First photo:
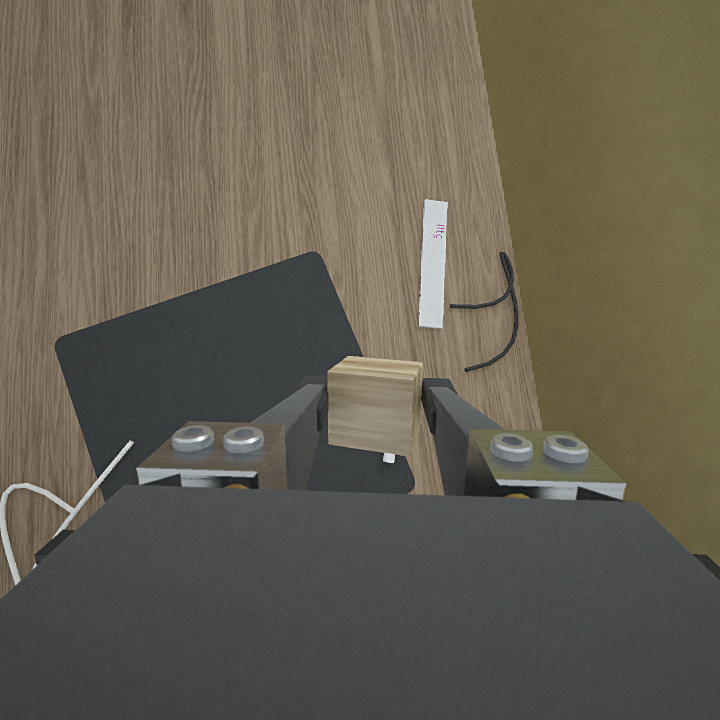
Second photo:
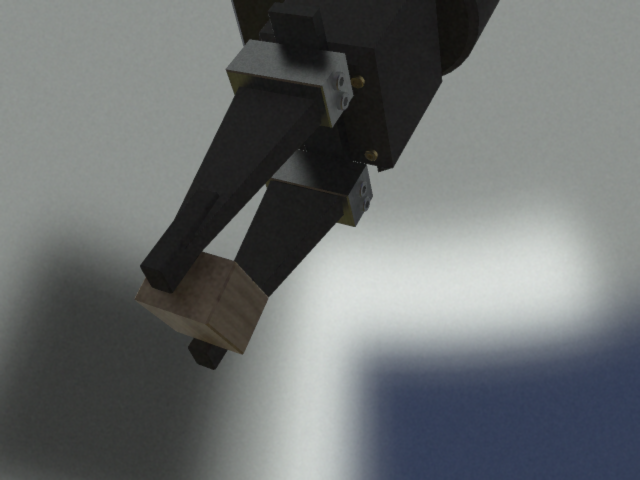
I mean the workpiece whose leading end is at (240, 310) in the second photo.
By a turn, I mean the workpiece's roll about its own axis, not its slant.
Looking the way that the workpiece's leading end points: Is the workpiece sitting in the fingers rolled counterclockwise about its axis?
No

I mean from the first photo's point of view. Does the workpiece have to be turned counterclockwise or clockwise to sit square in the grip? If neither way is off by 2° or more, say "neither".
Counterclockwise

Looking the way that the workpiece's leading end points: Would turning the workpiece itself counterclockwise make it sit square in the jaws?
Yes
